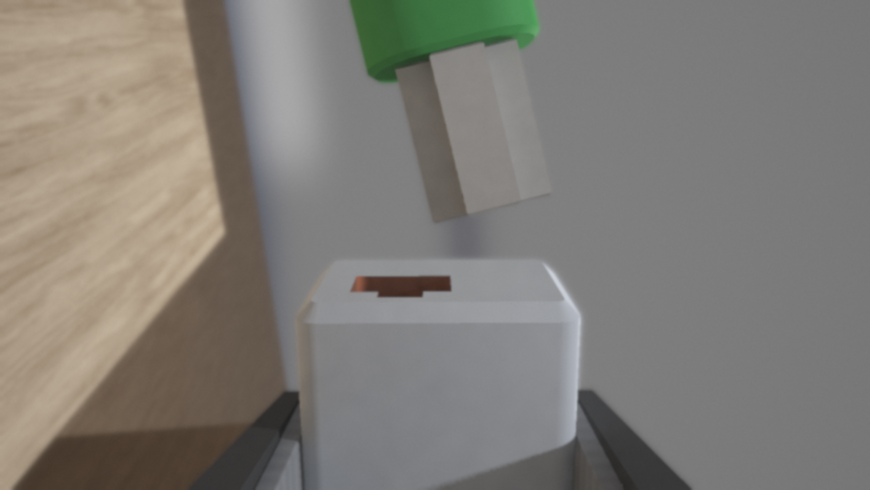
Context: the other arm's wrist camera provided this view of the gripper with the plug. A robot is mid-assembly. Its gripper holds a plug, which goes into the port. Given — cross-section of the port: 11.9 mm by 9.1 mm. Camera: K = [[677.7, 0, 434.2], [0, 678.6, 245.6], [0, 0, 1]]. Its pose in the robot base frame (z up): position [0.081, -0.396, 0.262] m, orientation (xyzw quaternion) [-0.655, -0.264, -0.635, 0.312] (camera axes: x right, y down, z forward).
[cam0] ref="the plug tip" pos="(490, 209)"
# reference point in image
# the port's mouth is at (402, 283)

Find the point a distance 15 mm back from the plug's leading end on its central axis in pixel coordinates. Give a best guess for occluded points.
(454, 59)

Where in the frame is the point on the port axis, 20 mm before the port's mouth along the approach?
(399, 115)

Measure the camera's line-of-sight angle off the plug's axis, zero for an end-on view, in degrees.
88°

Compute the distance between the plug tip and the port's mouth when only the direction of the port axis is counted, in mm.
11.3 mm

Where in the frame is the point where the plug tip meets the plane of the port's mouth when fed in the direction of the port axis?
(488, 317)

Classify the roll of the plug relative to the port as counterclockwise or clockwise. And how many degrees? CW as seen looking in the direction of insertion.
Counterclockwise, 1°

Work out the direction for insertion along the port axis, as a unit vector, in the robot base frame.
[0.87, -0.48, -0.07]

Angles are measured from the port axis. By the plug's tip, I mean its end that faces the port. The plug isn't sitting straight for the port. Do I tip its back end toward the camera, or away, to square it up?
Toward

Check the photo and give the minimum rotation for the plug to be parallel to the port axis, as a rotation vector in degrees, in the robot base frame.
[7, 11, 9]

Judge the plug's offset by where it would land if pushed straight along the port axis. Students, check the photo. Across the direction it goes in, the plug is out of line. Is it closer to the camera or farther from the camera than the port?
Closer

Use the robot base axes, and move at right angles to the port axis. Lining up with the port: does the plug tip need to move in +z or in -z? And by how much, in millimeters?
-z, 9.2 mm

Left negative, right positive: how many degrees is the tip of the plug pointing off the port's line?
14°

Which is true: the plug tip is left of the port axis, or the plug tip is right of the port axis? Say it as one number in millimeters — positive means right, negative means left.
9.6

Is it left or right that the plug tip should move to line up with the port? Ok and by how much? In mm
Left, 9.6 mm
